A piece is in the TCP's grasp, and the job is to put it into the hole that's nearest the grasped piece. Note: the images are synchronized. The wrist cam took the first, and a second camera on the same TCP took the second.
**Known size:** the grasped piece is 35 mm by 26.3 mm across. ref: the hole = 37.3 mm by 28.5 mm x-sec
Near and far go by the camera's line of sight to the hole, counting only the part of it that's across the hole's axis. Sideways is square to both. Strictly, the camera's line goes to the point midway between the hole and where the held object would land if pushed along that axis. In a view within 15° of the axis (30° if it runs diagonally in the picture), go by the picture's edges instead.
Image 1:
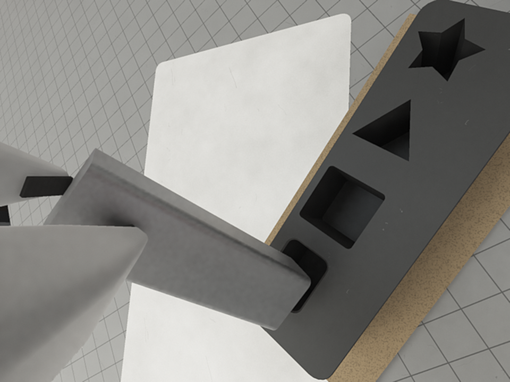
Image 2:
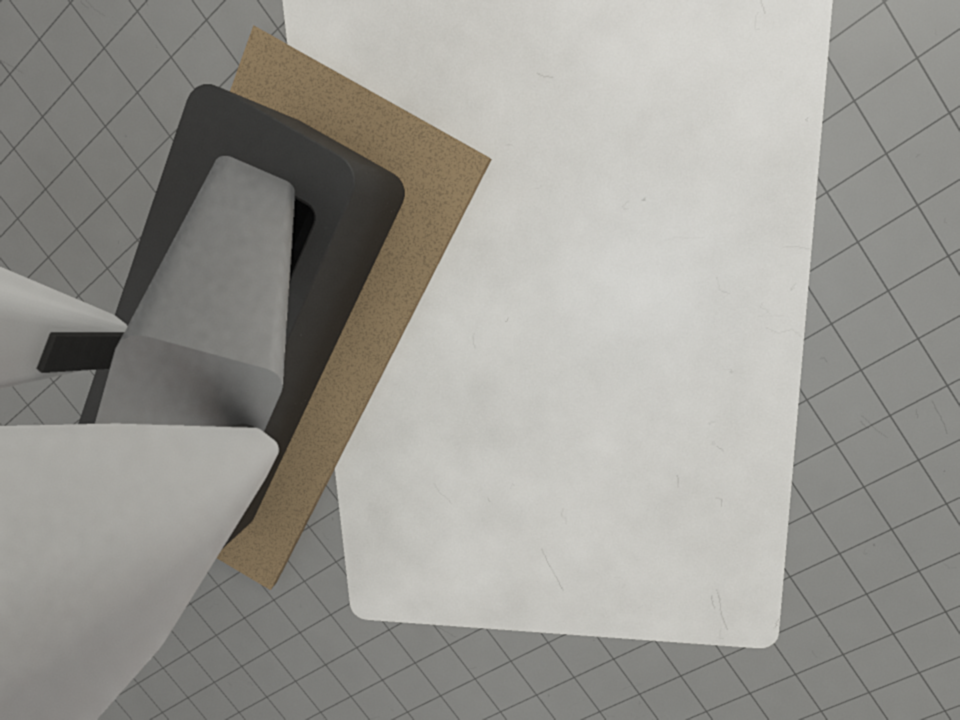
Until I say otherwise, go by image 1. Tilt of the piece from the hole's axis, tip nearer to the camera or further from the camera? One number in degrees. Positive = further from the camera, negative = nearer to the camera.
-11
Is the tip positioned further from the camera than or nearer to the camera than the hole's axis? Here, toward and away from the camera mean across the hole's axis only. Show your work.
Image 1: tip at (281, 291), hole at (293, 274)
Image 2: tip at (243, 215), hole at (266, 237)
Let g be the gap along the axis, d the offset away from image 1's camera, and s the offset downward in image 1
s ≈ 6.2 mm
In image 1 it looks 9.9 mm out along the axis: 0.36 g + 0.93 d - 0.04 s = 9.9
In image 2 it looks 6.9 mm out along the axis: 0.5 g - 0.75 d + 0.43 s = 6.9
Solving: g = 15.7 mm, d = 4.8 mm
Answer: further
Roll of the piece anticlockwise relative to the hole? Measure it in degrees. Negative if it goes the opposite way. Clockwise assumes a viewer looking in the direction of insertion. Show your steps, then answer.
Across its tip, its midline runs from (263, 316) to (299, 267)
Matched to the hole, that would run from (263, 316) to (299, 267)
So it's rolled about 0°
Answer: 0
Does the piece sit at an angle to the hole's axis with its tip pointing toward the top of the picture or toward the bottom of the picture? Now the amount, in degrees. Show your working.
Tip at (281, 291)
50 mm back along its center line: (212, 260)
If it were straight, that would be at (235, 312)
The difference has a component of 58.1 px toward the top of the picture
At about 2.32 px/mm, that's 58.1 / 2.32 = 25.0 mm
Its rear end leans asin(25.0 / 50) = 30° that way, so its tip points toward the bottom of the picture
Answer: down, 30 degrees
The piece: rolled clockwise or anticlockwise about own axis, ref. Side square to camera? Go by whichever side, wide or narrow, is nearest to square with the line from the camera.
clockwise
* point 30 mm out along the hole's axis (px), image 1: (274, 281)
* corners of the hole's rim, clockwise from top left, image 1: (291, 236), (330, 265), (295, 315), (261, 283)
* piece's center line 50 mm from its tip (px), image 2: (226, 275)
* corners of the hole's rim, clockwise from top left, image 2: (251, 173), (317, 211), (280, 298), (217, 262)
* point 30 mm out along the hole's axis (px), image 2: (217, 238)
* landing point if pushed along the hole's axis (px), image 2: (267, 216)
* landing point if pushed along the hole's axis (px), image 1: (291, 287)
